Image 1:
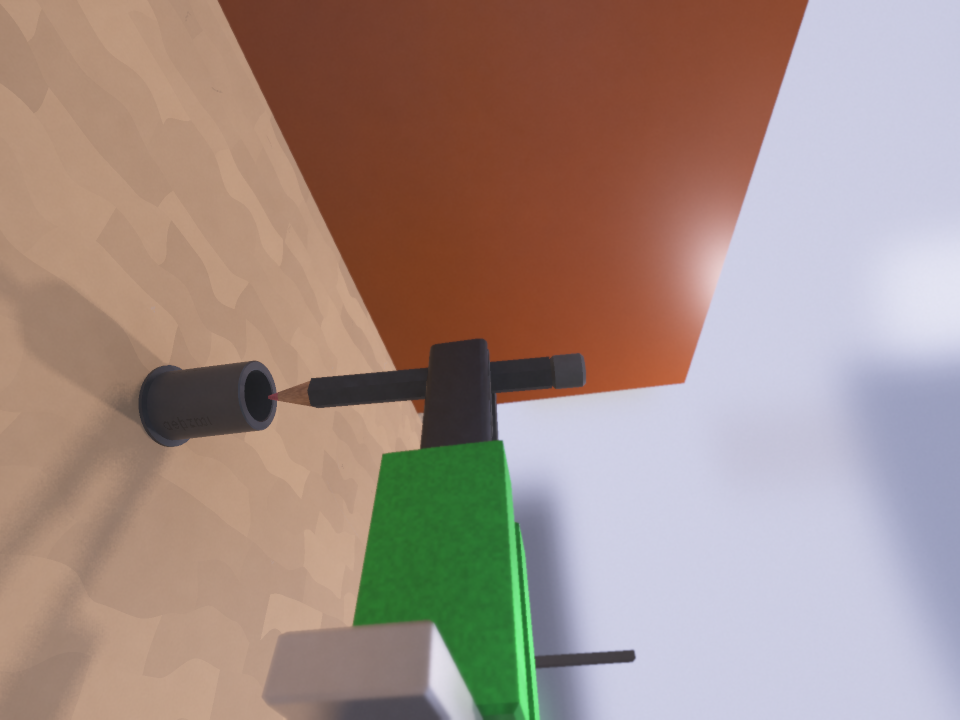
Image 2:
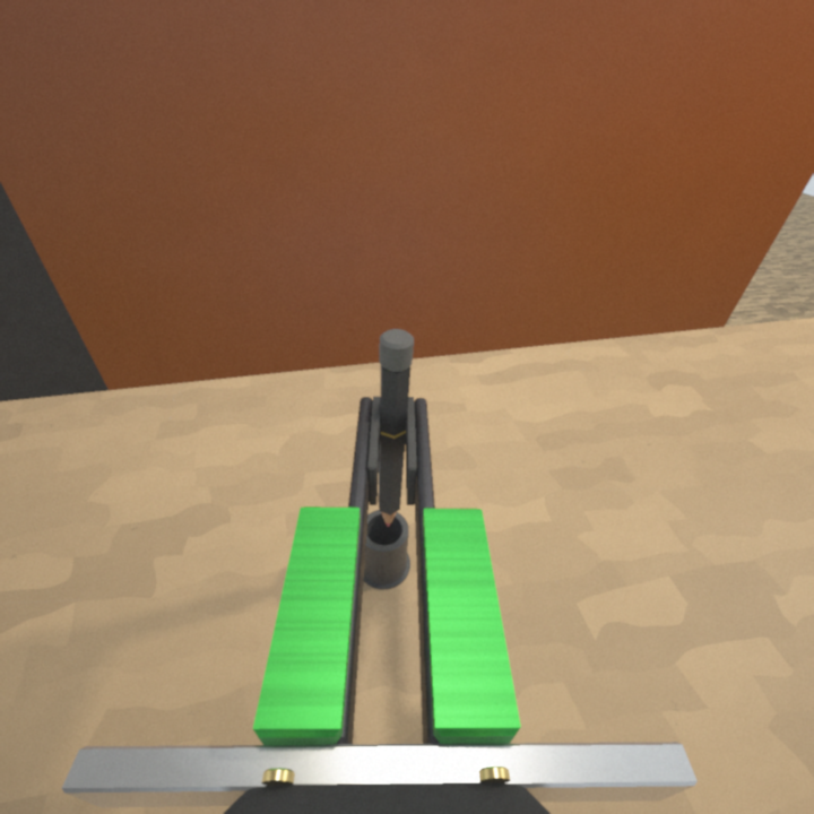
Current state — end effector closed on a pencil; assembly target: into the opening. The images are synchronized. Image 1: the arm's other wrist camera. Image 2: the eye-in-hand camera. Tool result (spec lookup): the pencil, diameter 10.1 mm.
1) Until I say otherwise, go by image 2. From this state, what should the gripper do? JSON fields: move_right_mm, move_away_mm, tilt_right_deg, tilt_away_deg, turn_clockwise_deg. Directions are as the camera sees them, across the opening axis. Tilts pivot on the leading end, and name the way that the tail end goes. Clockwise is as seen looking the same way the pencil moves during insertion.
{"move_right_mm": -1.7, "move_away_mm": -0.4, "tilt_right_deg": -1, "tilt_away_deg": 2, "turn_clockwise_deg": 0}
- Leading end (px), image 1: (268, 397)
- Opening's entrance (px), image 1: (259, 395)
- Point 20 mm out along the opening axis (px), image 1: (320, 387)
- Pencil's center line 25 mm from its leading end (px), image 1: (344, 390)
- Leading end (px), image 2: (388, 525)
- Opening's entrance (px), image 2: (384, 528)
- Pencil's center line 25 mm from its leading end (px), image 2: (389, 490)
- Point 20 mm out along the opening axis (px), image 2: (384, 501)
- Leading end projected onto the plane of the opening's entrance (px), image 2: (388, 528)
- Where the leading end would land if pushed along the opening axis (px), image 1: (262, 398)

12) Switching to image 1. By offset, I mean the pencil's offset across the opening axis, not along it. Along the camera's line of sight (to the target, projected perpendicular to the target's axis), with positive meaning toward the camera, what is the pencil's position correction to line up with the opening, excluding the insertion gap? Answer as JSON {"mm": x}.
{"mm": 1.4}

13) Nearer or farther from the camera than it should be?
farther
